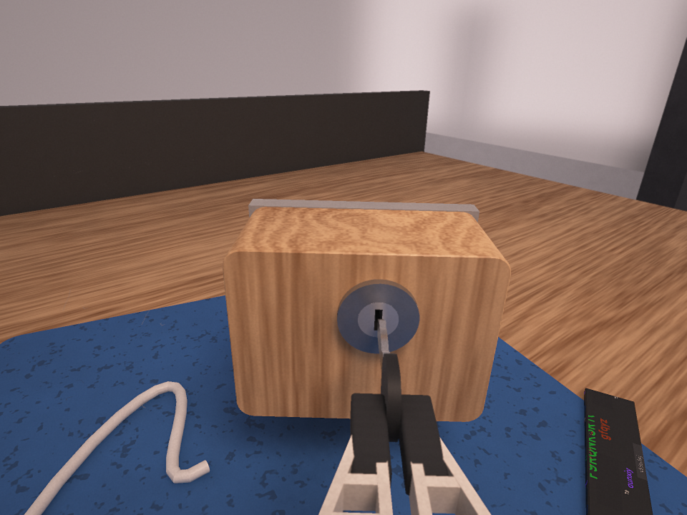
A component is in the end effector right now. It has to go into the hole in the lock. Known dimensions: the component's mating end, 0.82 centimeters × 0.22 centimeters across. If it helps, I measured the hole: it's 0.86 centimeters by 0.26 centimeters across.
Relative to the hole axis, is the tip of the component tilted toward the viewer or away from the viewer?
Away
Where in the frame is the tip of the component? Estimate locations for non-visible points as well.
(380, 322)
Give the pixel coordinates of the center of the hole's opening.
(378, 320)
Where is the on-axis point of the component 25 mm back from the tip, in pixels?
(385, 363)
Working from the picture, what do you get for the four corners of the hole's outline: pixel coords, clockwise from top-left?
(375, 309), (382, 309), (381, 330), (373, 330)
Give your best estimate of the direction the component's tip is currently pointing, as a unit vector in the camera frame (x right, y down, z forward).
[0.02, -0.34, 0.94]
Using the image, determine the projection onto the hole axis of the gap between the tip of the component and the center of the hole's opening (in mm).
0.3 mm
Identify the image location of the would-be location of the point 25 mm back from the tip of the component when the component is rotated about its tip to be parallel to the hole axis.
(386, 369)
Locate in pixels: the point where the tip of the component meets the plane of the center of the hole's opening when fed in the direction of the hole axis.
(380, 321)
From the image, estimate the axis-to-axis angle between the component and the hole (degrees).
4.6 deg
